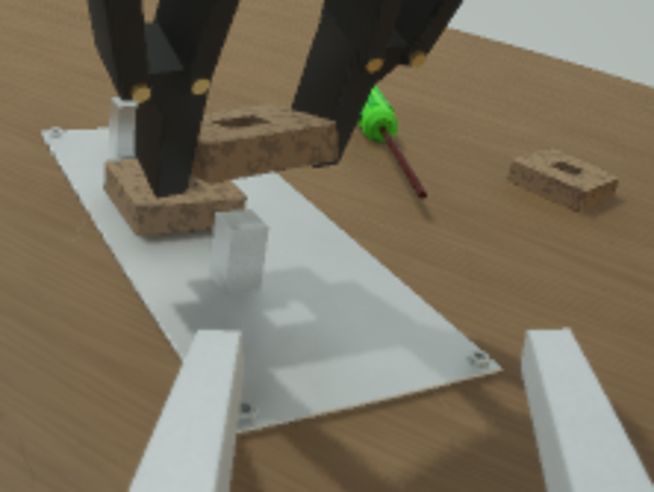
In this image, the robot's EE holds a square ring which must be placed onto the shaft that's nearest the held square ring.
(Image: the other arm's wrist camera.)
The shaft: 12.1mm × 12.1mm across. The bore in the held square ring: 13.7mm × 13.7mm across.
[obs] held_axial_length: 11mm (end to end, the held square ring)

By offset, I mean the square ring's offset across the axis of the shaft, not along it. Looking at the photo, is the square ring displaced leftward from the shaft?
Yes

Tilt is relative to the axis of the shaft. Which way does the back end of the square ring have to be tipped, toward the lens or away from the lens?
Toward the lens

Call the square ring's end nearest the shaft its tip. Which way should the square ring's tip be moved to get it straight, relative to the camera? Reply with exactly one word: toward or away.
away

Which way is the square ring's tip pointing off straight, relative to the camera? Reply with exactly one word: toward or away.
toward

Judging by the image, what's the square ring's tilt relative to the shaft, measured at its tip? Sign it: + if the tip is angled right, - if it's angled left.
10.4°

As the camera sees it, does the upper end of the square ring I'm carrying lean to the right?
No
